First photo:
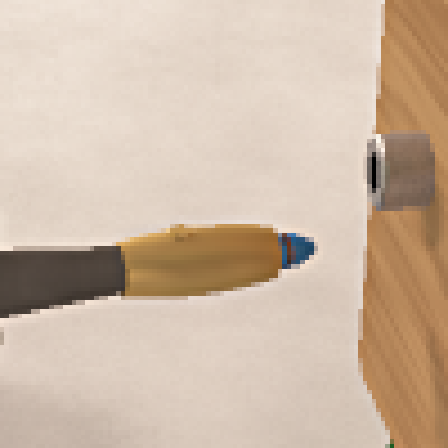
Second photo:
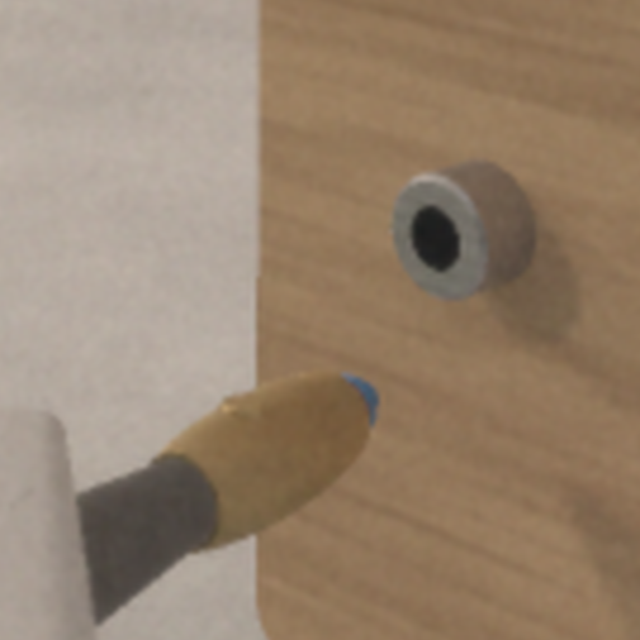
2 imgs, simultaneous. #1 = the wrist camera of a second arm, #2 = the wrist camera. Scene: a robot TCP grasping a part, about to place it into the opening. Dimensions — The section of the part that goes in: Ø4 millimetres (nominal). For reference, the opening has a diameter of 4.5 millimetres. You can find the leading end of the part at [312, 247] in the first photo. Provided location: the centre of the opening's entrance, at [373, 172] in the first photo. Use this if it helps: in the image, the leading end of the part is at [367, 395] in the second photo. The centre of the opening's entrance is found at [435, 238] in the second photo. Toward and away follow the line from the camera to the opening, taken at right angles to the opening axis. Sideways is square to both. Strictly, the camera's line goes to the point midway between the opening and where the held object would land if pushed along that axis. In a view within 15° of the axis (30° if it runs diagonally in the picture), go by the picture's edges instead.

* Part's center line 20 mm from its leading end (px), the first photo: [148, 266]
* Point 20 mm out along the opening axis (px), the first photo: [201, 178]
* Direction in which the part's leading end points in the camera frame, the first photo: [0.92, -0.10, 0.38]
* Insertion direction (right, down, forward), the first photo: [0.97, -0.04, 0.22]
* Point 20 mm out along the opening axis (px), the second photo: [244, 302]
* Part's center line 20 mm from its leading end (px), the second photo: [210, 485]
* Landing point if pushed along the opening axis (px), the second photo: [427, 372]
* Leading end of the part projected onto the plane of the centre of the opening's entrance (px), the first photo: [366, 245]
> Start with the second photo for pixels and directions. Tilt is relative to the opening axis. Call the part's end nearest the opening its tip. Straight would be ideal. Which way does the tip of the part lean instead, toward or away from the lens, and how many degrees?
Away from the lens, 10°
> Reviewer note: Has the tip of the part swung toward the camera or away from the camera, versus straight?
The tip has swung 10° away from the camera.
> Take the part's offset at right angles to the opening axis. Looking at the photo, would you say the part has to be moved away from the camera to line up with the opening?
No
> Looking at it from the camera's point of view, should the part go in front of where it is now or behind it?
front
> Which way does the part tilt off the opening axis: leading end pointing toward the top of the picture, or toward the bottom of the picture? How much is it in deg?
4 degrees up
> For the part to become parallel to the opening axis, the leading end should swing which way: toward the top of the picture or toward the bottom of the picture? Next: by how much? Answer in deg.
4 degrees down
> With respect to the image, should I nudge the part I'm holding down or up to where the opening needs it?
up
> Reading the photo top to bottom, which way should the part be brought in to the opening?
Toward the top
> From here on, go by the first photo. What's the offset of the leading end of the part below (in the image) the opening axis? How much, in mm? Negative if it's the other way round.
8.4
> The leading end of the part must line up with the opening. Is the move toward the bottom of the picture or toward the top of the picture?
Up
